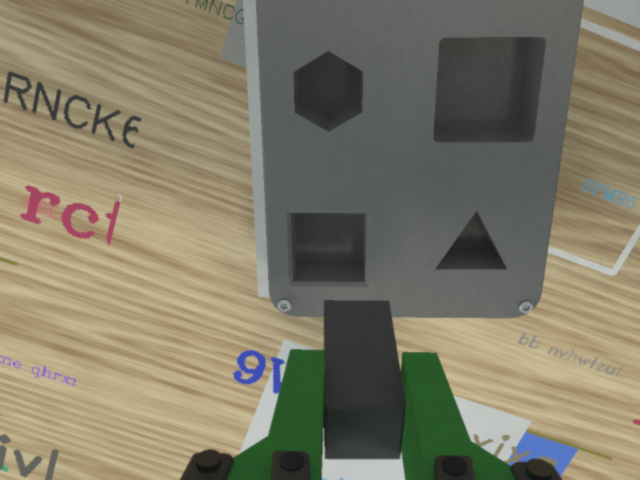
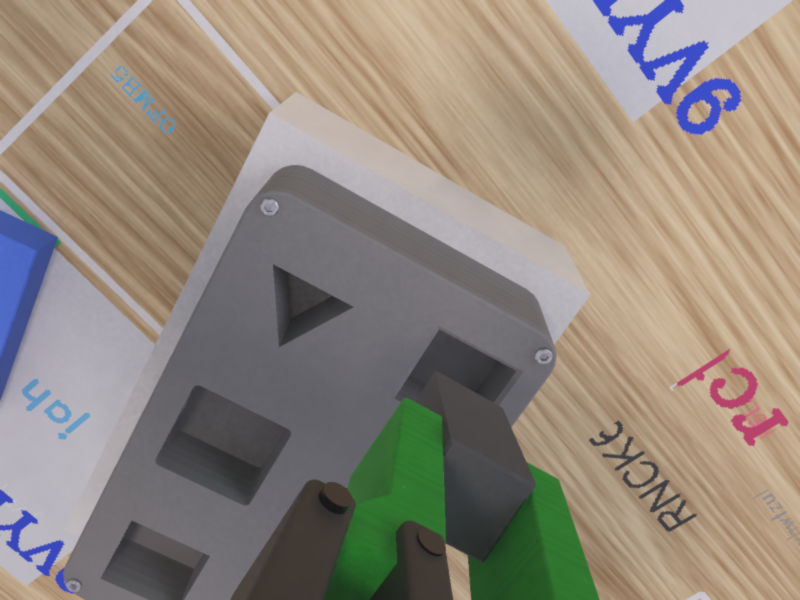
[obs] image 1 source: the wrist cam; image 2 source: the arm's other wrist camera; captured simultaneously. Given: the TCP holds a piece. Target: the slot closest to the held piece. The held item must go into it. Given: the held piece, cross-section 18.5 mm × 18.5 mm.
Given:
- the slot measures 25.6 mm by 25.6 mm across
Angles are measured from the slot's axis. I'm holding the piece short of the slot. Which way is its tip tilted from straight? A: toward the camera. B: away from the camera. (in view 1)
A

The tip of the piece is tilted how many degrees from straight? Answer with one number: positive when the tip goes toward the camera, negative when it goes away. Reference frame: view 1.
+9.9°

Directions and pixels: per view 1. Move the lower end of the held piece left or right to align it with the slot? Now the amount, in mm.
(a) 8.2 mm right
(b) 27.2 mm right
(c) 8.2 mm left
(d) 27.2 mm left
c

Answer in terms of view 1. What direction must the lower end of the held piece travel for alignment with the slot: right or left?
Left

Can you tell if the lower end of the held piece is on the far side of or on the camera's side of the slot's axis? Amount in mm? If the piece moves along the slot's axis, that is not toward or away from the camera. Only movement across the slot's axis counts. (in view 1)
Far side, 8.3 mm

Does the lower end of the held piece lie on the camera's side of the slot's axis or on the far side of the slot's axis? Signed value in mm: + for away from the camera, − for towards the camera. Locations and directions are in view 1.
8.3

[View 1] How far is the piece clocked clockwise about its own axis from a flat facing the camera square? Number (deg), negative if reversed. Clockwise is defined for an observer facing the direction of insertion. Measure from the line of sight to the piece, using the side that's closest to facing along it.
5.7
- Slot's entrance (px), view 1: [328, 249]
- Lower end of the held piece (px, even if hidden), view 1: [355, 324]
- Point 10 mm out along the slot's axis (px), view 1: [328, 261]
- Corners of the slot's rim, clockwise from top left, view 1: [290, 214], [366, 214], [365, 283], [292, 283]
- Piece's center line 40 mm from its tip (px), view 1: [363, 432]
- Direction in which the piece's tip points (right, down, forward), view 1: [0.00, -0.53, 0.85]
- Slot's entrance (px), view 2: [454, 386]
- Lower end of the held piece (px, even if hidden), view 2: [448, 420]
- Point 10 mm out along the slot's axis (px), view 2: [456, 404]
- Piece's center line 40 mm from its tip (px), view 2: [467, 501]
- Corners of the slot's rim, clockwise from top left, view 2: [439, 331], [517, 372], [469, 439], [393, 400]
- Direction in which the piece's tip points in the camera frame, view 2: [-0.03, -0.22, 0.98]
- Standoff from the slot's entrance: 37.0 mm
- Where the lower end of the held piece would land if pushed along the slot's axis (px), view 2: [444, 351]
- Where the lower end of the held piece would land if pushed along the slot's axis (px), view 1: [352, 271]
